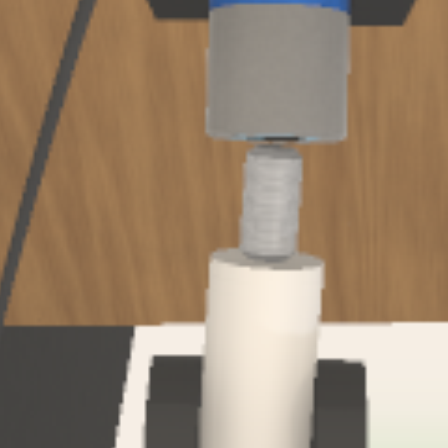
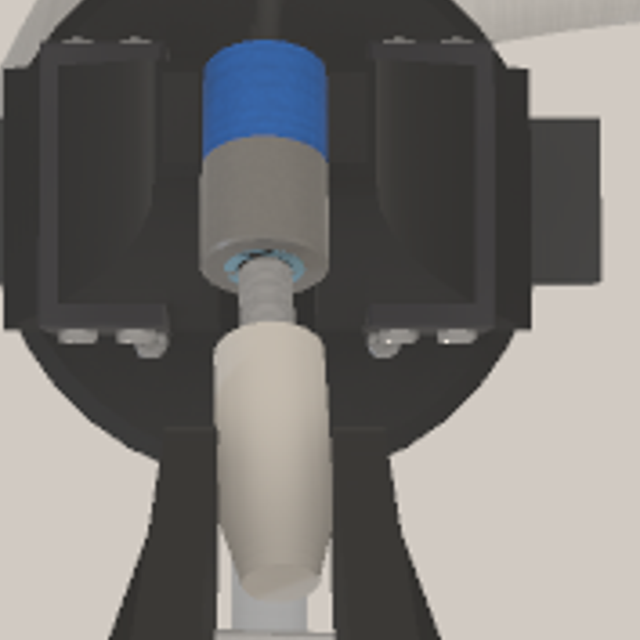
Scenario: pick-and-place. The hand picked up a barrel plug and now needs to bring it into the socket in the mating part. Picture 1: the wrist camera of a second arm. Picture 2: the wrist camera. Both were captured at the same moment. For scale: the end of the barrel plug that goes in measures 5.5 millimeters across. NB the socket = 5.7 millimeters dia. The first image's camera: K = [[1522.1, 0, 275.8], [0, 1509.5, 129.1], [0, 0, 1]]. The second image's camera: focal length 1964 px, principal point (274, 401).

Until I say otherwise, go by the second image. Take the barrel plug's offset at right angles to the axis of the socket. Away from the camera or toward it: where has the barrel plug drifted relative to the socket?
Toward it
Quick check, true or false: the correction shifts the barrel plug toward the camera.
False
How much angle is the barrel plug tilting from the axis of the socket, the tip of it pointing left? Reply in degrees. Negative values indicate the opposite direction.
2
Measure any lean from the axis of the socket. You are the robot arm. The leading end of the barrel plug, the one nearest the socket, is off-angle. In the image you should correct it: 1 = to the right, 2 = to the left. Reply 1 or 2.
1
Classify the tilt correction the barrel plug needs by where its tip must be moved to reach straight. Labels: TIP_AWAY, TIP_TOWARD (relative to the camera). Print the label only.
TIP_TOWARD
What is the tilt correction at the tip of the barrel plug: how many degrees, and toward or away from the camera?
10° toward the camera
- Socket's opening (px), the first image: (275, 138)
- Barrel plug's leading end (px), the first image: (275, 146)
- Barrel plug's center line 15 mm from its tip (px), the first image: (264, 298)
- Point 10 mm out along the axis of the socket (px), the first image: (272, 242)
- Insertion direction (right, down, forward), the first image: [0.03, -1.00, 0.08]
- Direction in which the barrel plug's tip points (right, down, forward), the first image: [0.07, -0.99, -0.10]
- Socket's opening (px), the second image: (264, 268)
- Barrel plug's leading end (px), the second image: (264, 268)
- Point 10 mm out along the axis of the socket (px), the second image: (264, 355)
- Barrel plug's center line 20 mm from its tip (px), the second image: (272, 429)
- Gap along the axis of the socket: 0.7 mm
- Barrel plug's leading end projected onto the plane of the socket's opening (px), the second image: (264, 261)
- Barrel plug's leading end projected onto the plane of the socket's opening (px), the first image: (275, 139)
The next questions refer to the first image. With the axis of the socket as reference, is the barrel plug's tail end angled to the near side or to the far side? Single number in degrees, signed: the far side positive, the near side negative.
10
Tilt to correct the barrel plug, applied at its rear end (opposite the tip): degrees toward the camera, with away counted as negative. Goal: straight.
10°
